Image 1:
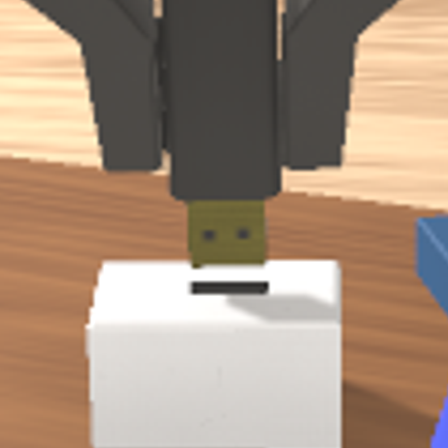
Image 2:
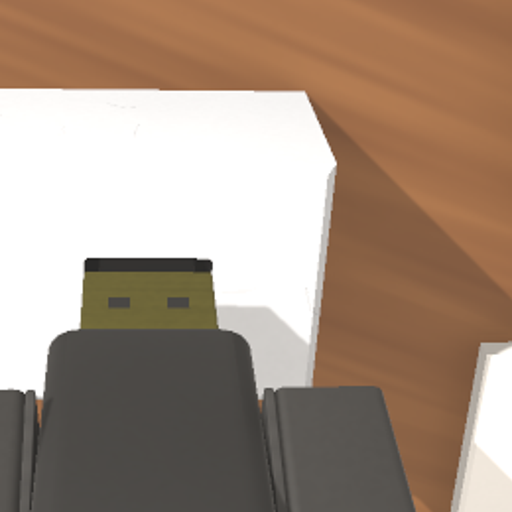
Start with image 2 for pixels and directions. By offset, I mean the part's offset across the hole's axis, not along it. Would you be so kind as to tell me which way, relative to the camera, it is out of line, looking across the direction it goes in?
Toward the camera
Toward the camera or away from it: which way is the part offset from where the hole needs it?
Toward
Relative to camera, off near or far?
Near
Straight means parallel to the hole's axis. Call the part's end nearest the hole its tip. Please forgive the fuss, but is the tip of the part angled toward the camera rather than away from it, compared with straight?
Yes
